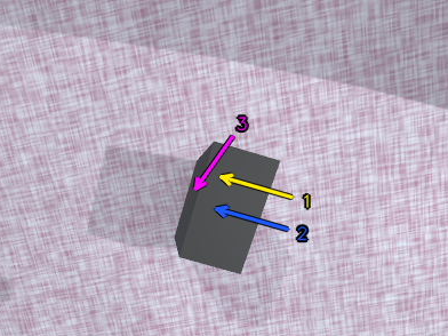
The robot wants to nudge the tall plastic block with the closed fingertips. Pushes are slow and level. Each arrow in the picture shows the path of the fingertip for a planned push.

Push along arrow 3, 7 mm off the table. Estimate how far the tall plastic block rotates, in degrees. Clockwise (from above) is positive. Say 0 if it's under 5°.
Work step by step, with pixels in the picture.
The push goes from (232, 136) to (195, 188).
In the picture, it goes mostly down.
The center of mass is at (214, 208). Projected to the push's height, it's at (207, 206).
The push's line passes left of the center of mass.
Pushing down, left of the center of mass, turns it counterclockwise.
Answer: -22
